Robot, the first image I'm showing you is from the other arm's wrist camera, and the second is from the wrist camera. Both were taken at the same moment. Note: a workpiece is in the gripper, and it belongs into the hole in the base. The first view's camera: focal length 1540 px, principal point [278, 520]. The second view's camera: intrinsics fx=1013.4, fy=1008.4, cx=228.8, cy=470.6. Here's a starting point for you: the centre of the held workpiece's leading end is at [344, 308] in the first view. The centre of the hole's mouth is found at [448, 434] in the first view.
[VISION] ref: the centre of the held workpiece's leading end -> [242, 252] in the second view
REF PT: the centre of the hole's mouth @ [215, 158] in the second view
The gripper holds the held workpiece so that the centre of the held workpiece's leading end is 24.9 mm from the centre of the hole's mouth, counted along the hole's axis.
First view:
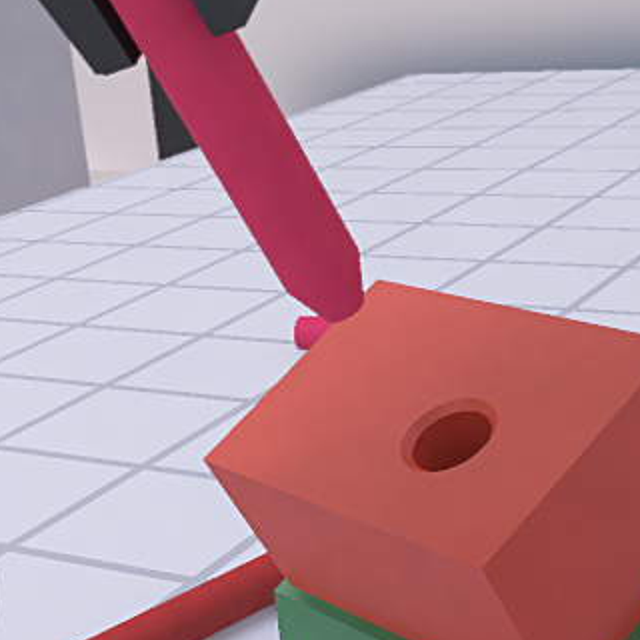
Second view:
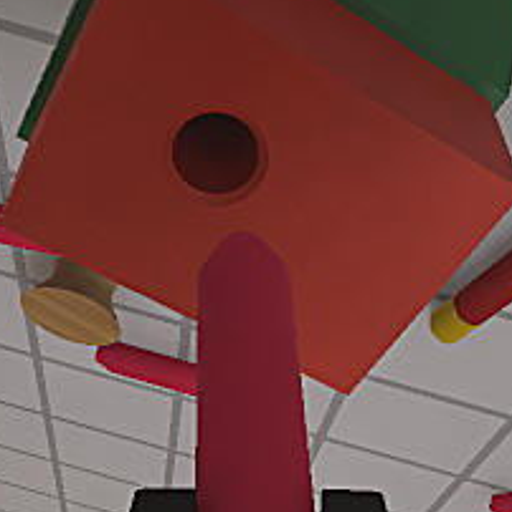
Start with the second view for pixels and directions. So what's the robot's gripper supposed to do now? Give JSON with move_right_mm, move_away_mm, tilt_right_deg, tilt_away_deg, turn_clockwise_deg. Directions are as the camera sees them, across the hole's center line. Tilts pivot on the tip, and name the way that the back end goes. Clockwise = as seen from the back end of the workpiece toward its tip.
{"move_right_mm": -4.1, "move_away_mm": 0.7, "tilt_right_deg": -3, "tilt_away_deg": -4, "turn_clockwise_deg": 0}
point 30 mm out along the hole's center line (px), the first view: [356, 269]
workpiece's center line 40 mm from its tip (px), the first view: [189, 42]
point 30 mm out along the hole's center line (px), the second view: [205, 278]
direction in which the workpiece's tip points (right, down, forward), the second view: [-0.02, -0.73, 0.68]
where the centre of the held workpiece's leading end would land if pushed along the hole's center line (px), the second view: [245, 155]
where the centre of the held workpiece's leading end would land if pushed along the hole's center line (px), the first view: [420, 441]
